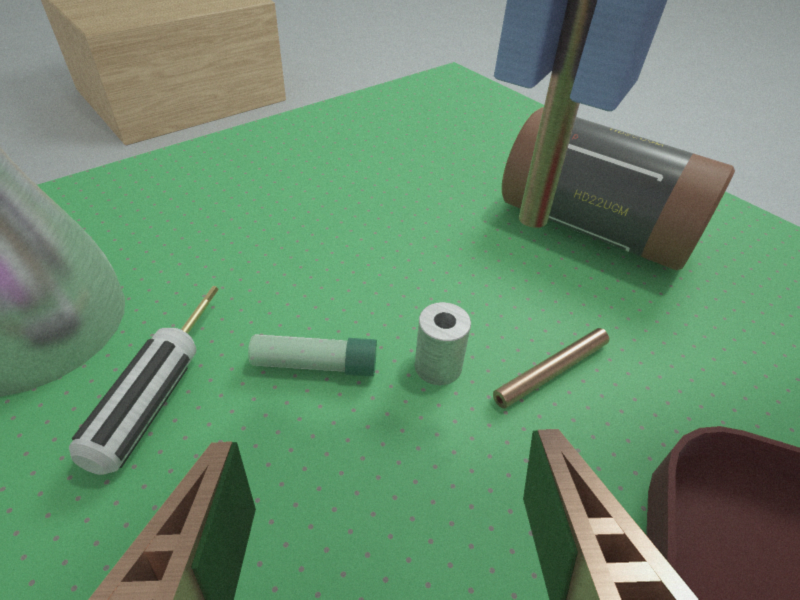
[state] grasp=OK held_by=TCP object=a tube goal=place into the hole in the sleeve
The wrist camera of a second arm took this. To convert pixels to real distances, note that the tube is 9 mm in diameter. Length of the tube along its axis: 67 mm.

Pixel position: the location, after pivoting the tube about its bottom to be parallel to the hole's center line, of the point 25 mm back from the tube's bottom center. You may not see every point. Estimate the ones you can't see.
(552, 147)

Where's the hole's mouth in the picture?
(445, 320)

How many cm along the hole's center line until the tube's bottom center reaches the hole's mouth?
6.5 cm

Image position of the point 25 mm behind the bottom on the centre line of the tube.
(551, 146)

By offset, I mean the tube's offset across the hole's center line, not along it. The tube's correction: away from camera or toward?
Away from the camera.

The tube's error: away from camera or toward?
Toward the camera.

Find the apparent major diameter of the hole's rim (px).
23 px

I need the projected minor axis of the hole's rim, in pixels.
17 px

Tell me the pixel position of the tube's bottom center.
(533, 219)

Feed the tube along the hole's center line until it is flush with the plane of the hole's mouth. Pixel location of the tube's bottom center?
(497, 349)

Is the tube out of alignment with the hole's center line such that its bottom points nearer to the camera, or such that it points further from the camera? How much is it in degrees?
0 degrees

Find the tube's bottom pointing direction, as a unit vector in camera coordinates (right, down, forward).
[-0.02, 0.71, 0.71]

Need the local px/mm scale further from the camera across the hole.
1.7

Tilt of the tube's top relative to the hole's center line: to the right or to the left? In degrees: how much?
left, 1 degree

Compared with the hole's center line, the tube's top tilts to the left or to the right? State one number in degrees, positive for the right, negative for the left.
-1

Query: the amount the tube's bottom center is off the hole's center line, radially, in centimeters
2.6 cm
